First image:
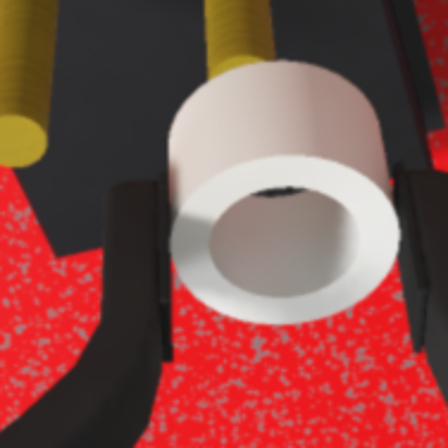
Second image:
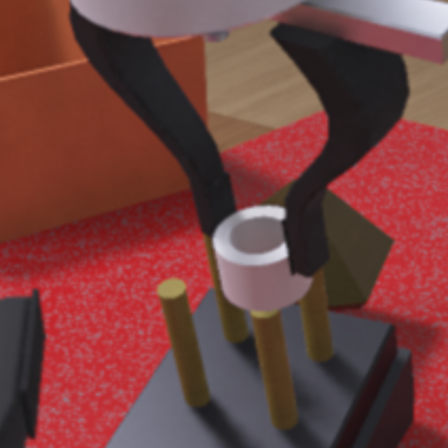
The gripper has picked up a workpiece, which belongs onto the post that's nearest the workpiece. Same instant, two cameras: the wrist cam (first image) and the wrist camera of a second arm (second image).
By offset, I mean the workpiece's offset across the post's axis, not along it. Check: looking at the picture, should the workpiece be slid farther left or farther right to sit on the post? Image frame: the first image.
Farther left
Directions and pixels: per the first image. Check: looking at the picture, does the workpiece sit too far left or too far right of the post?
Too far right
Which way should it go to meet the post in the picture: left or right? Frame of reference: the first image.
Left
